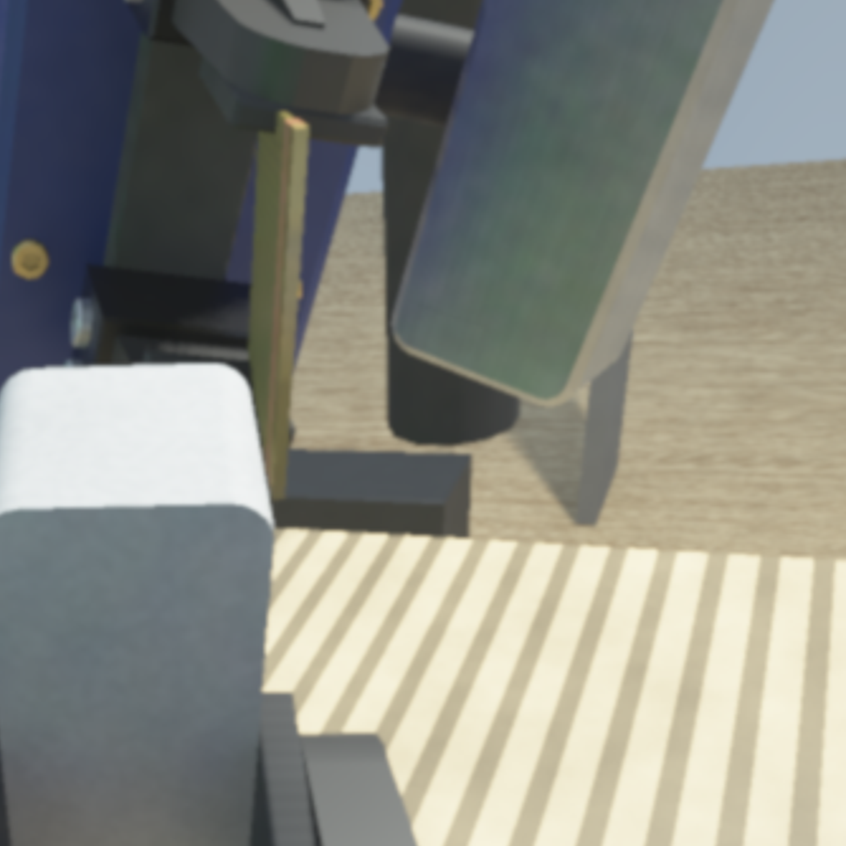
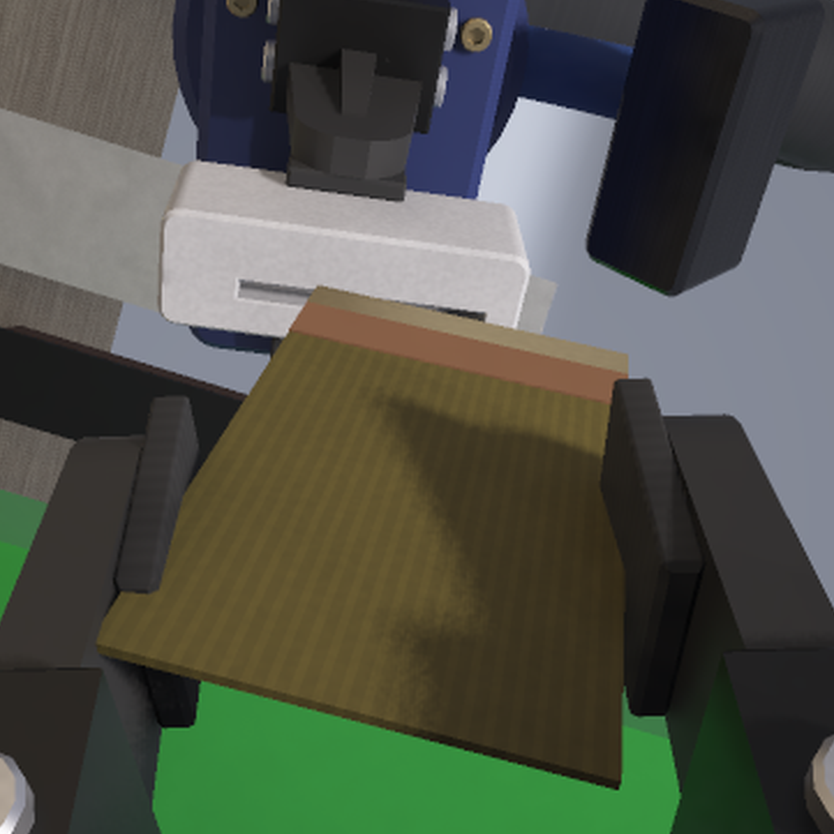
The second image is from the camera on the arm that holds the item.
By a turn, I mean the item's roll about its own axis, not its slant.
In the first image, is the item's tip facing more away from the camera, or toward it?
toward

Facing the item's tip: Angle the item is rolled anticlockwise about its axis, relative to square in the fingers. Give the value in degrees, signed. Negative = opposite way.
11.4
